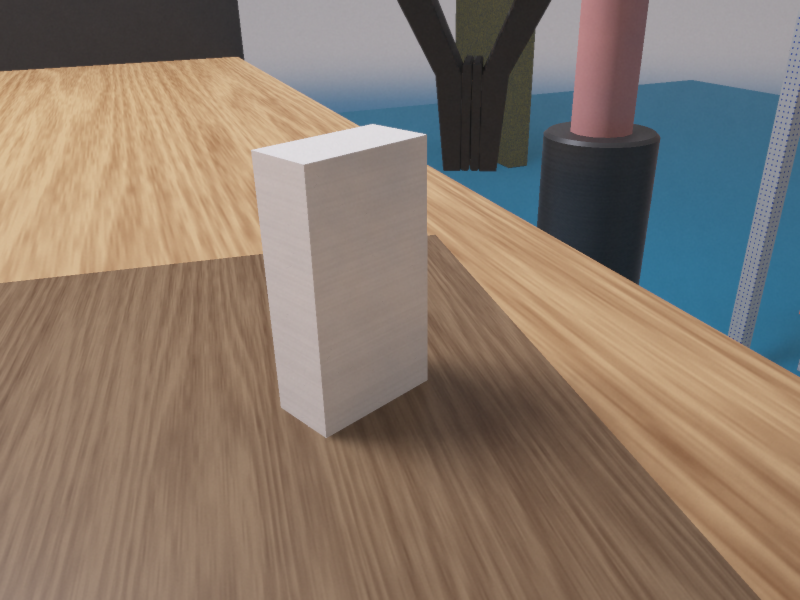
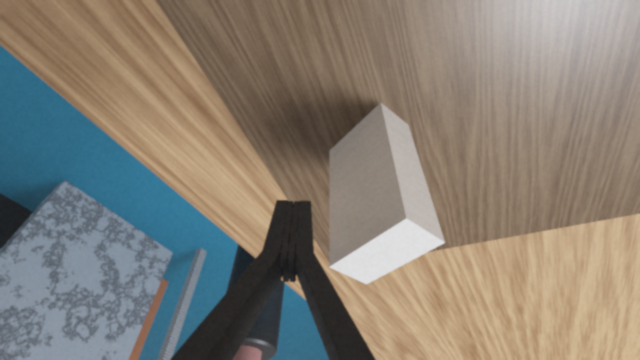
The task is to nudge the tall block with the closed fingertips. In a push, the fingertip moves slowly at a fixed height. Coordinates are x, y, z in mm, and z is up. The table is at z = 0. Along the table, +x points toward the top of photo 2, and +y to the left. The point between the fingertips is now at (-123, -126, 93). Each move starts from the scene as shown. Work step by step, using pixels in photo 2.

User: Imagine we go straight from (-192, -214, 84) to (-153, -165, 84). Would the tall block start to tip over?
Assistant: Center of mass: (374, 186)
Path: (459, 284) to (380, 241)
The push is 84 mm up, and the edge of the base is 13 mm past the center of mass.
Tipping takes table friction over about 0.2, and most tables have more.
Answer: Yes

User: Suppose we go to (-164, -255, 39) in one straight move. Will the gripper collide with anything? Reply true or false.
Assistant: Path of the gripper's tip: (294, 213) to (521, 193)
Height above the table: 93 mm to 39 mm
After 31 mm, a finger hits the tall block at (378, 236).
Answer: true
